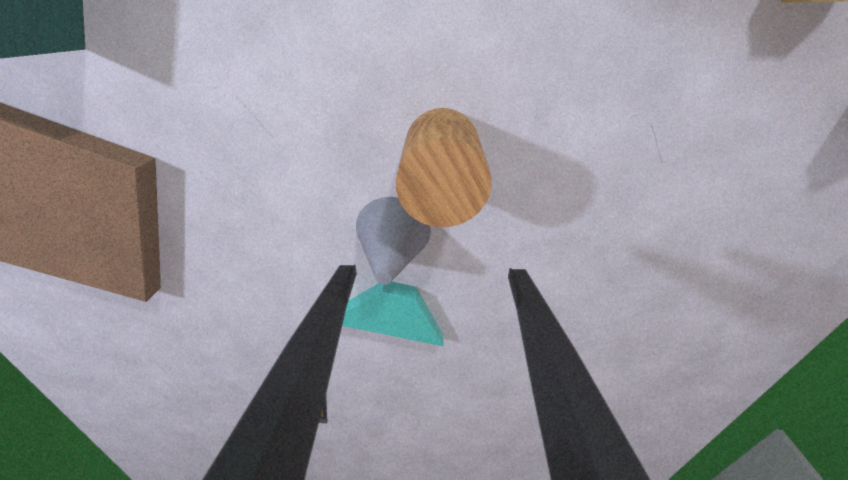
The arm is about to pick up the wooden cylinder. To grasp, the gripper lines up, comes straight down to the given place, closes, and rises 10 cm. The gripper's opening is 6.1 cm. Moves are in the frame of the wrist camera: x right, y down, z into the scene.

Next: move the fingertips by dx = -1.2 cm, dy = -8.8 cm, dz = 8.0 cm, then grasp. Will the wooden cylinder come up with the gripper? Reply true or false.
false

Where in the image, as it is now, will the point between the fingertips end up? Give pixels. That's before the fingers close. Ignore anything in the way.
[410, 122]

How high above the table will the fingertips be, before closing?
3.9 cm
